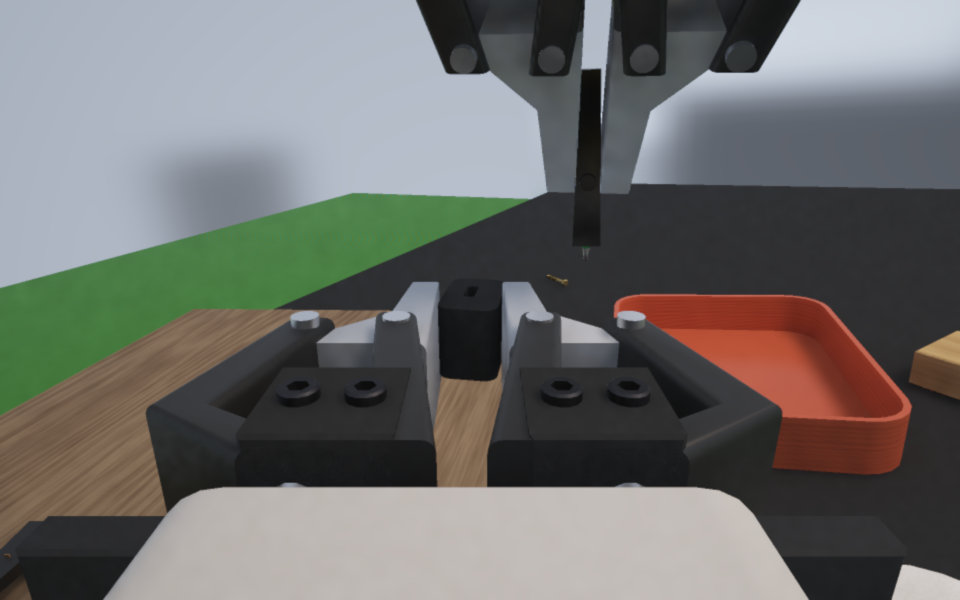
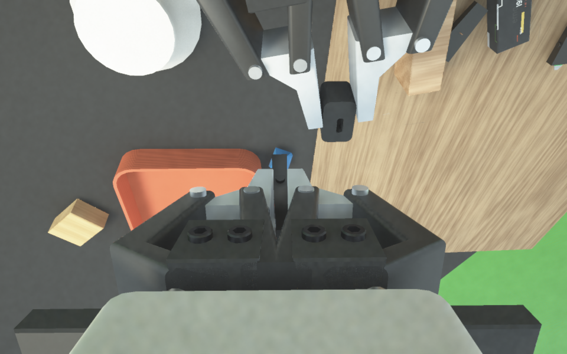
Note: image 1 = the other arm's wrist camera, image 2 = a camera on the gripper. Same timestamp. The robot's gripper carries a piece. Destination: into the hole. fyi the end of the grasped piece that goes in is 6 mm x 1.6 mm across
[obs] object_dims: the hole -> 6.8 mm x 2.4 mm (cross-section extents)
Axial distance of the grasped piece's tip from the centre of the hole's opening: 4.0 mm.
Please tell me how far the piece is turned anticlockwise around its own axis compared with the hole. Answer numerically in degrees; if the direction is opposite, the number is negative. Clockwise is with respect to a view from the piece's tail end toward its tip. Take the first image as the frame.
-0.4
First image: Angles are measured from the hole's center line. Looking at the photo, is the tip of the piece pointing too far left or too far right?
It's pointing too far right.
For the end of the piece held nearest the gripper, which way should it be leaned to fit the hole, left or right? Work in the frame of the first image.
right
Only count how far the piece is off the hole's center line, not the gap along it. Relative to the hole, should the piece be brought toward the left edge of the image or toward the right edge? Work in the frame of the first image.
It should be brought toward the left edge.
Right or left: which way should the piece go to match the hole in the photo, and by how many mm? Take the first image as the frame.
Left, 25.3 mm
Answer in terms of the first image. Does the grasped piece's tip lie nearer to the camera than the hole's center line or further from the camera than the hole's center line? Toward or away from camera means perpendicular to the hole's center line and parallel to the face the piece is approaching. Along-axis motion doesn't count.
Further
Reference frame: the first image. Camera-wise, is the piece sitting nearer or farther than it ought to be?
farther
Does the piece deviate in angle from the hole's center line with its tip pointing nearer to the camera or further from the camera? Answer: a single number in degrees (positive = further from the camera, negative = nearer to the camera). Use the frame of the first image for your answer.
1.2
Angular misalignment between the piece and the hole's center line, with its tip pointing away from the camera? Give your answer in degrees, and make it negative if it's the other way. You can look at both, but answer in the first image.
1.2
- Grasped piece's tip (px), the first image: (585, 259)
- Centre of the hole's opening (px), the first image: (471, 290)
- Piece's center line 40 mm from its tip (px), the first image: (591, 74)
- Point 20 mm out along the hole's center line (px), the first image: (470, 199)
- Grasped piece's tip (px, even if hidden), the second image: (279, 160)
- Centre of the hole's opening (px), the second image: (339, 126)
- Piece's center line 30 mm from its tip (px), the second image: (281, 214)
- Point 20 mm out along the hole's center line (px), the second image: (346, 158)
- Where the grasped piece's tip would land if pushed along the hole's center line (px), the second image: (279, 154)
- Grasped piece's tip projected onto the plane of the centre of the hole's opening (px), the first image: (584, 275)
